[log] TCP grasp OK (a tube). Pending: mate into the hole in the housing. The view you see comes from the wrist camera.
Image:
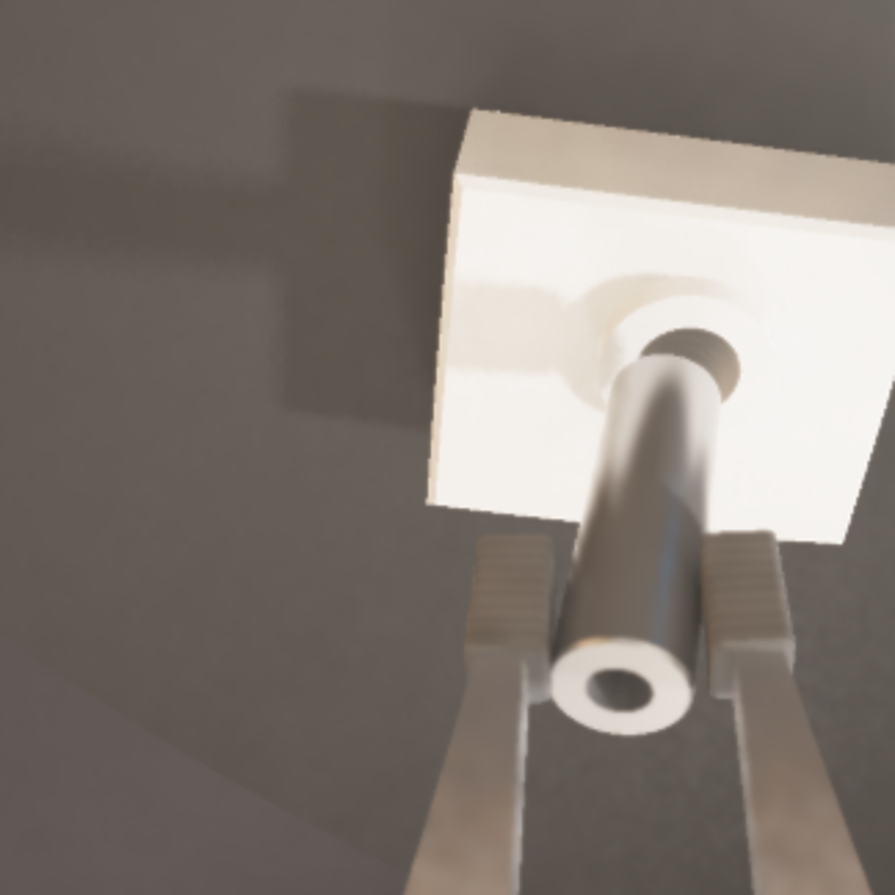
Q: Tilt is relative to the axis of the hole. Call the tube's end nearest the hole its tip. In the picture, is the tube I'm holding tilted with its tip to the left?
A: No
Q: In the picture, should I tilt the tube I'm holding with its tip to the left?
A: Yes
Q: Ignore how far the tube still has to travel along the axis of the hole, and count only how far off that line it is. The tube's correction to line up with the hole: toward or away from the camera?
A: Away
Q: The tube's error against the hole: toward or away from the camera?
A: Toward
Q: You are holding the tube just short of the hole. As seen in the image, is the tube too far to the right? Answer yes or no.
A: No
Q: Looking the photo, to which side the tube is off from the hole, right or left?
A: Left
